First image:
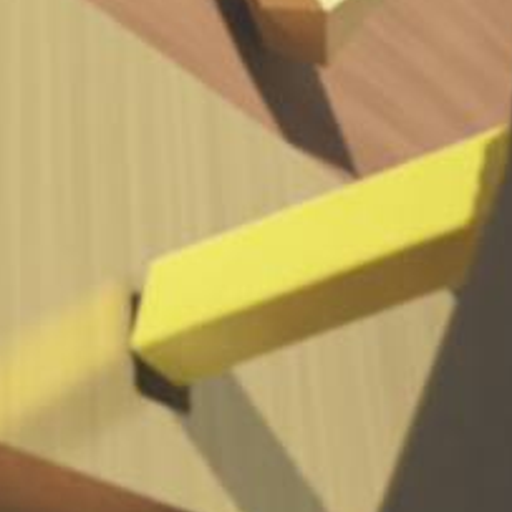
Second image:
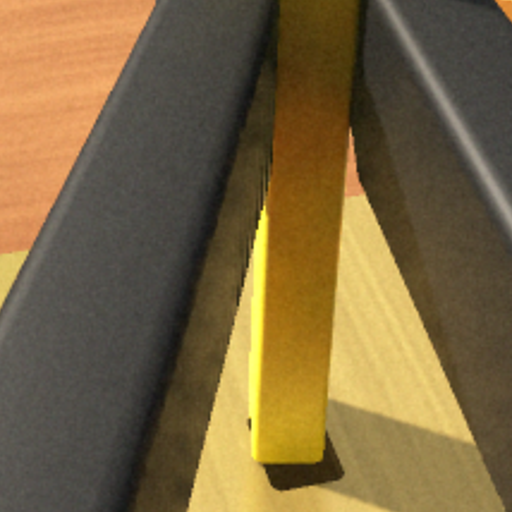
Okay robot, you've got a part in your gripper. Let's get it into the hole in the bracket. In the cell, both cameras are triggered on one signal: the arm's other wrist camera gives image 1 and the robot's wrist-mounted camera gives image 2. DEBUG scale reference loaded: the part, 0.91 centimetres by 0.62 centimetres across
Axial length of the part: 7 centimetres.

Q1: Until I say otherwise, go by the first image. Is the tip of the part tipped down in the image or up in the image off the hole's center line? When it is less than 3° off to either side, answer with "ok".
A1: up
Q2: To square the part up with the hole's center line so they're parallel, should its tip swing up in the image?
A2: no
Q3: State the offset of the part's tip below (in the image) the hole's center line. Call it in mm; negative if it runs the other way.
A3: -2
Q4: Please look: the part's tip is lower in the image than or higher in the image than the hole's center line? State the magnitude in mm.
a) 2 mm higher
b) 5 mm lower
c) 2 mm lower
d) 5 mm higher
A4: a
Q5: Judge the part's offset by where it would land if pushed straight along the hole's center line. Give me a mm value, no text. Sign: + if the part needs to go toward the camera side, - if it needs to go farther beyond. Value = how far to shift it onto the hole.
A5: 1
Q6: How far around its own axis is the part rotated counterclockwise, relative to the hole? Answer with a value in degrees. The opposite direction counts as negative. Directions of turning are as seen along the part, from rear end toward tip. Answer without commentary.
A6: -13
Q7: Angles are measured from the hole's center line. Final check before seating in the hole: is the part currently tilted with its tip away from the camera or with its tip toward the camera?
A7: It is tilted with its tip 4° away from the camera.
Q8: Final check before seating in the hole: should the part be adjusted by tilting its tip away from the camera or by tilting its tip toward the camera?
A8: It should be adjusted by tilting its tip 4° toward the camera.
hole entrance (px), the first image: (160, 353)
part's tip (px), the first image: (164, 324)
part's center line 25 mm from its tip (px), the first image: (433, 223)
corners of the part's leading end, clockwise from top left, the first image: (150, 258), (199, 300), (178, 390), (126, 349)
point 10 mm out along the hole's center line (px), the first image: (265, 301)
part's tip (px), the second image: (285, 423)
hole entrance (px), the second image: (294, 446)
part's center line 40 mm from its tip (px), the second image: (306, 80)
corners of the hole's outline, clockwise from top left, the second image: (244, 415), (314, 402), (347, 478), (273, 493)
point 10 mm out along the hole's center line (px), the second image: (295, 361)
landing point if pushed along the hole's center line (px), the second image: (285, 428)
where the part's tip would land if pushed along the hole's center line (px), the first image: (157, 327)
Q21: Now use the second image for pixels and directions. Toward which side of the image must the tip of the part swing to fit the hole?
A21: Right
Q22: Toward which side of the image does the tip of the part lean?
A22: Left
